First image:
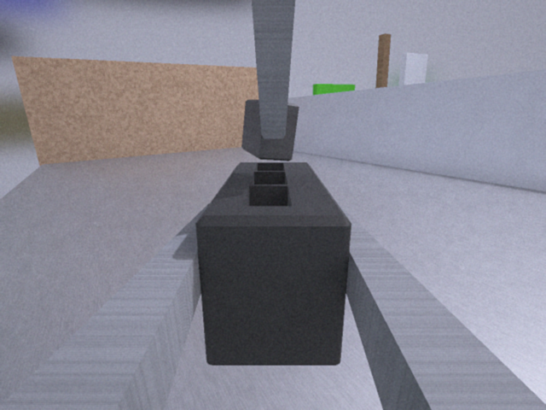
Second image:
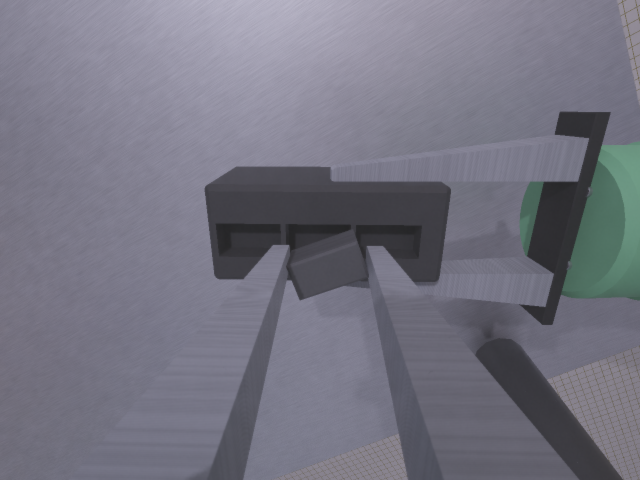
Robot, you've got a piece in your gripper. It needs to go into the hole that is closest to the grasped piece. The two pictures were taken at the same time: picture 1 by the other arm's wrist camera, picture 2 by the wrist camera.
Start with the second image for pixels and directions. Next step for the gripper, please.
Swing the piece's back end 7° away from the viewer, pivoting on its leading end. Twist it 20° clockwise, as seen from its back end. Move the piece 4 mm to the left and 2 mm toward the viewer. Then guide it straight in.
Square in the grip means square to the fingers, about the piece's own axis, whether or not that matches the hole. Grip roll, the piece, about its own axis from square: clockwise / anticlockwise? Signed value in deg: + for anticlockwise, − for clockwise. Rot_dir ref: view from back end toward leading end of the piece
20
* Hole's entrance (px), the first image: [269, 177]
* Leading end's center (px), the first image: [264, 155]
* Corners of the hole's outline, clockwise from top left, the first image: [253, 171], [285, 171], [287, 184], [249, 184]
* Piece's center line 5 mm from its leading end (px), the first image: [266, 142]
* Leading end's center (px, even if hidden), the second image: [327, 254]
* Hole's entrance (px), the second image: [318, 241]
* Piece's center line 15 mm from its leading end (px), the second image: [327, 266]
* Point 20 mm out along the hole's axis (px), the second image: [316, 260]
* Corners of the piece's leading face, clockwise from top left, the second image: [294, 251], [351, 231], [360, 258], [304, 277]
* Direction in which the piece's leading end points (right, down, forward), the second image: [0.02, -0.24, 0.97]
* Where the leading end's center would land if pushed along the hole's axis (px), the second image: [327, 245]
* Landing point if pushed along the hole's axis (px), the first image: [264, 179]
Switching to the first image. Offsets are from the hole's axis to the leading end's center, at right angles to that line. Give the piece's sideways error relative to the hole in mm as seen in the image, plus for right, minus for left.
-2 mm
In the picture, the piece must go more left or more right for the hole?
More right
